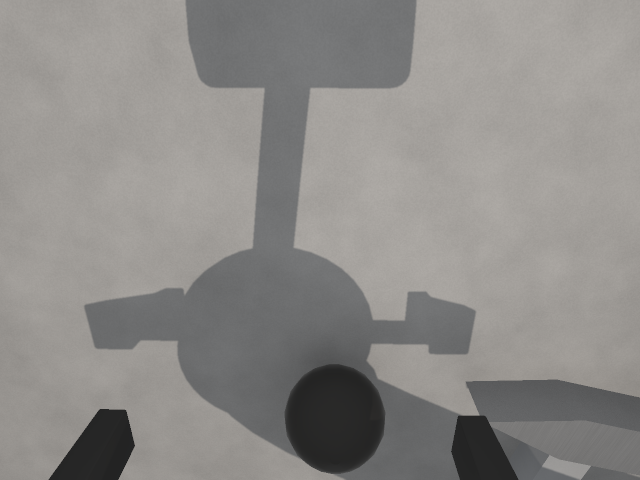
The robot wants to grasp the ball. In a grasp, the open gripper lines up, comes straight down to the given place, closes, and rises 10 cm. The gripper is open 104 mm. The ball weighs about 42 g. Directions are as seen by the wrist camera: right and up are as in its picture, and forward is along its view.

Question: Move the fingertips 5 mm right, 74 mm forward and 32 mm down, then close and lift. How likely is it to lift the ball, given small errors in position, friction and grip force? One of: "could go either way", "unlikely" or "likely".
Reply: could go either way
